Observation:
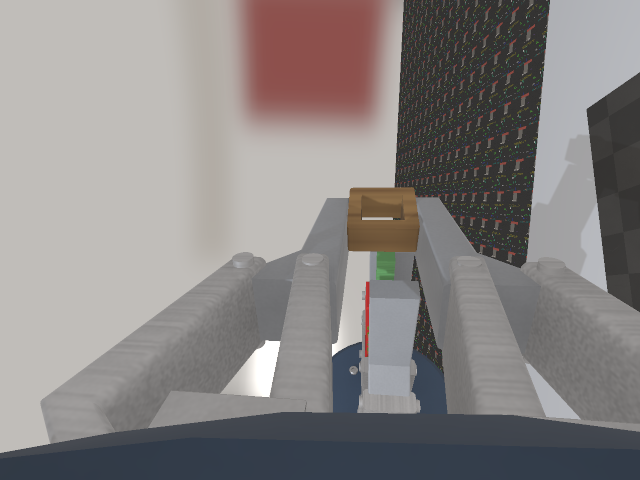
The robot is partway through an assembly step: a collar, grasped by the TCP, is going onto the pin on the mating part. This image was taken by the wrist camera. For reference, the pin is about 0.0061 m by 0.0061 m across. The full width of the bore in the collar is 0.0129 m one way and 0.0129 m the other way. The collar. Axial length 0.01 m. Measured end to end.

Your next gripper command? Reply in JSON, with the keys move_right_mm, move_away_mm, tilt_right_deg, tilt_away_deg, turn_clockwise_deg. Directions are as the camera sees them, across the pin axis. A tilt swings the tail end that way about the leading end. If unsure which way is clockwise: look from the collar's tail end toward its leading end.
{"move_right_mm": 2.0, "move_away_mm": -1.1, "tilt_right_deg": 0, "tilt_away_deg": 0, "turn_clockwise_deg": 0}
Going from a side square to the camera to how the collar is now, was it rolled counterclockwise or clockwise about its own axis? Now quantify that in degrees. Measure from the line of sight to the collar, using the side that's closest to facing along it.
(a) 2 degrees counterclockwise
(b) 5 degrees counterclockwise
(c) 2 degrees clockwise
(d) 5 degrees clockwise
a
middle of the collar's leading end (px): (381, 230)
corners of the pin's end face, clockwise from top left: (376, 248), (394, 248), (395, 261), (377, 261)
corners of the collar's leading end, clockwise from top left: (350, 210), (411, 210), (416, 252), (347, 251)
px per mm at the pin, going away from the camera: 2.0
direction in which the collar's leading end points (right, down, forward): [0.08, 0.74, 0.67]
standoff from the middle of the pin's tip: 10 mm
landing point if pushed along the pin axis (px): (380, 252)
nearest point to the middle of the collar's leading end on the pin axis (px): (387, 232)
